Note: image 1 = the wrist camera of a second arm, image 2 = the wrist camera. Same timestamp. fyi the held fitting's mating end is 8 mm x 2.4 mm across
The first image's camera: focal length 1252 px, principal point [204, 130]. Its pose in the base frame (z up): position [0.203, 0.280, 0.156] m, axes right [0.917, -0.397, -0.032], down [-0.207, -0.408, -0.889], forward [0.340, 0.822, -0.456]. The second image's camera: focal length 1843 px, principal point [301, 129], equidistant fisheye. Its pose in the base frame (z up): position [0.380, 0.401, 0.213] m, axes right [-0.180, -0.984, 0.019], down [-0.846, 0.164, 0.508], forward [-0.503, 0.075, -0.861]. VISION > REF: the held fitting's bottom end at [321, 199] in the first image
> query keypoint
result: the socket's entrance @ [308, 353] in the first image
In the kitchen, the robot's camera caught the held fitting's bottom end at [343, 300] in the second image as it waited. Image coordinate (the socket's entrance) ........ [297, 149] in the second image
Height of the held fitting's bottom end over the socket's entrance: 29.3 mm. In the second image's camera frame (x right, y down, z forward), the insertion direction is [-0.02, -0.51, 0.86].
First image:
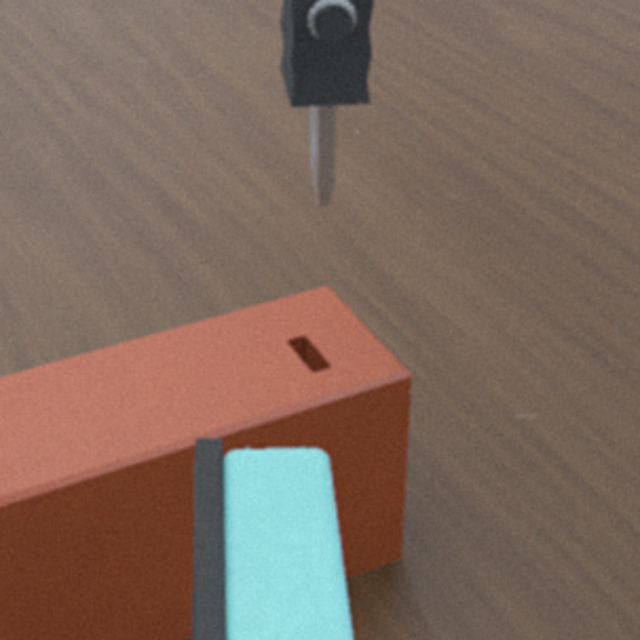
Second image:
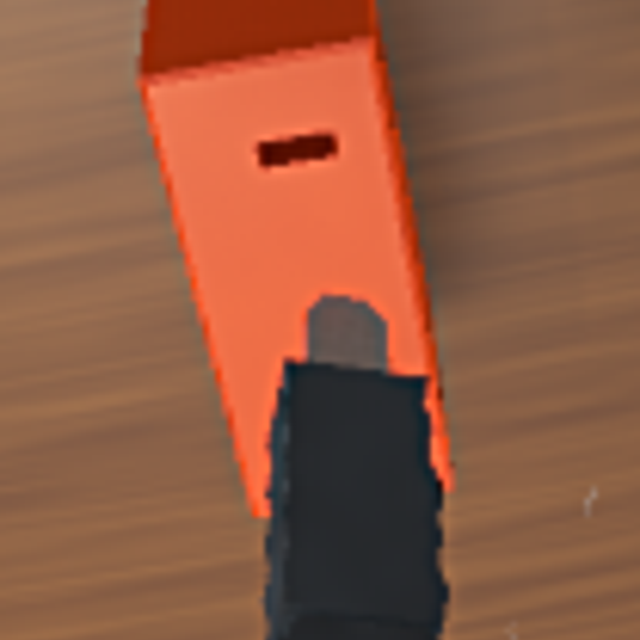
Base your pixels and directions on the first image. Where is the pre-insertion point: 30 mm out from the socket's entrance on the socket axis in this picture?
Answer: [310, 182]
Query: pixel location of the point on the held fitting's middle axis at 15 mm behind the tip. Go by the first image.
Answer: [323, 101]
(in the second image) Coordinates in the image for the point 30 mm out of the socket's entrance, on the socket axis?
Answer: [302, 309]
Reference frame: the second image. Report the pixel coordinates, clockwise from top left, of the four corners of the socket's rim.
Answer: [254, 143], [335, 129], [340, 156], [260, 169]
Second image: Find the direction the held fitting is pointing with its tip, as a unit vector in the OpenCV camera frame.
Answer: [0.00, -0.50, 0.87]
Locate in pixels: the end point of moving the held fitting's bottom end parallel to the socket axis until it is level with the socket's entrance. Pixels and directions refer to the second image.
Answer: [333, 146]
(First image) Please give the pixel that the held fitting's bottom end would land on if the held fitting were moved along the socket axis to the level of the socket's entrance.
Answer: [319, 368]
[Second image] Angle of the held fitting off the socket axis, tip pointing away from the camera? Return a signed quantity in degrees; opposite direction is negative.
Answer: 1
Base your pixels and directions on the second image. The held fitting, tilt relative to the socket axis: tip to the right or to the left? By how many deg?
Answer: 1° right
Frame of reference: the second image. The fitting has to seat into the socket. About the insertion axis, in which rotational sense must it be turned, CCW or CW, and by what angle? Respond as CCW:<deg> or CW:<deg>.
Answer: CCW:20
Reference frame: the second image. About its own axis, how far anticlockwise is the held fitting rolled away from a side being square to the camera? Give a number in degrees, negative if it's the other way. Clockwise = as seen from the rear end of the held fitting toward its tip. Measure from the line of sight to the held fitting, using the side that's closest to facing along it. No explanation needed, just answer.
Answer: -12
